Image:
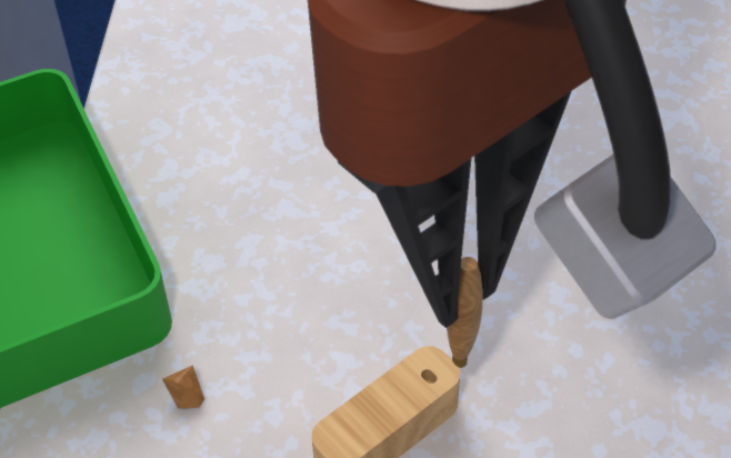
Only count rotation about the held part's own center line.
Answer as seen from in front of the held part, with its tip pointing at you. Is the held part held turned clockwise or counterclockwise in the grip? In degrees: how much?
clockwise, 14.4°

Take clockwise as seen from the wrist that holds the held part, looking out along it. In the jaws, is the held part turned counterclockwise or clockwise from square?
counterclockwise

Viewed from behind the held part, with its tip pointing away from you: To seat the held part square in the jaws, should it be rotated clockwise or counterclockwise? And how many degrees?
clockwise, 14.4°
